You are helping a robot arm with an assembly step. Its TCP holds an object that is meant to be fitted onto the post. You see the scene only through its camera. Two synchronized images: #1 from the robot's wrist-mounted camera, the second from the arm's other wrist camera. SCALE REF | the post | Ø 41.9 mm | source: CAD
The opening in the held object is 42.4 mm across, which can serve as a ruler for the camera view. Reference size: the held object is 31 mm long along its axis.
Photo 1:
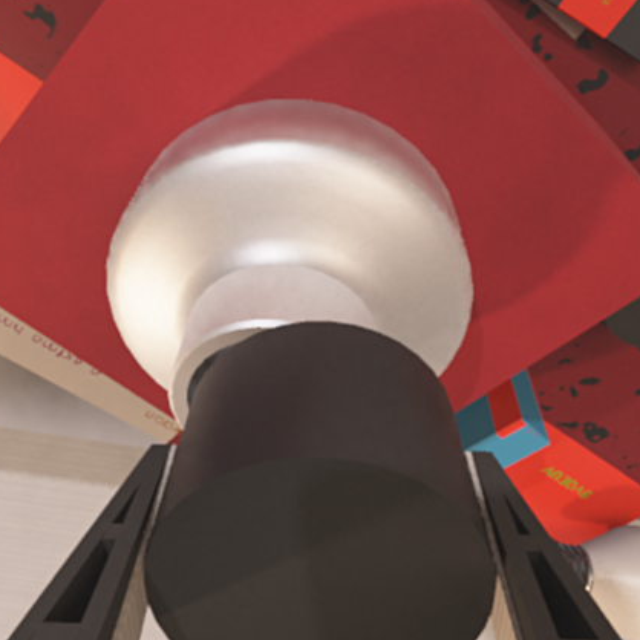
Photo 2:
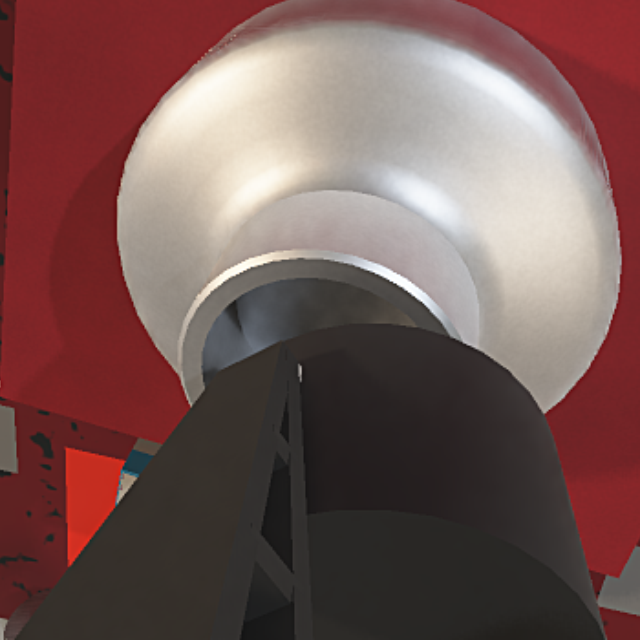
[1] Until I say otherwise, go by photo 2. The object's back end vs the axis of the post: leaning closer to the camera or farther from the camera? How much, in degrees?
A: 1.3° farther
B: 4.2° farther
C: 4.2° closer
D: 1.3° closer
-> C

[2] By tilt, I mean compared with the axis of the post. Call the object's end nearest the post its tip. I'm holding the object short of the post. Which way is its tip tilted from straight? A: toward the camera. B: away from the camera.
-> B

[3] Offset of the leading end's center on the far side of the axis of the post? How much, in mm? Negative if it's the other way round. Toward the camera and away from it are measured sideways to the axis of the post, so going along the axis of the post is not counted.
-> 3.7
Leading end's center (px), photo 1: (320, 433)
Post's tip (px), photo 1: (274, 406)
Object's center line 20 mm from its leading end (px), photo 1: (319, 525)
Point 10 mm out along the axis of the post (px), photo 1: (268, 447)
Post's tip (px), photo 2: (321, 384)
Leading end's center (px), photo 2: (374, 478)
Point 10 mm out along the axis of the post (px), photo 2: (306, 432)
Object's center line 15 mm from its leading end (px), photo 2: (372, 567)
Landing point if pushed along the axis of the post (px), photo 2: (385, 423)
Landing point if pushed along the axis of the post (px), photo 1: (322, 390)

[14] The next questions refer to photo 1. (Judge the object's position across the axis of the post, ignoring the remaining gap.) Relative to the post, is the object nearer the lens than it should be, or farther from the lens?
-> Nearer

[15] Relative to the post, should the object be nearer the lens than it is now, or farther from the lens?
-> Farther
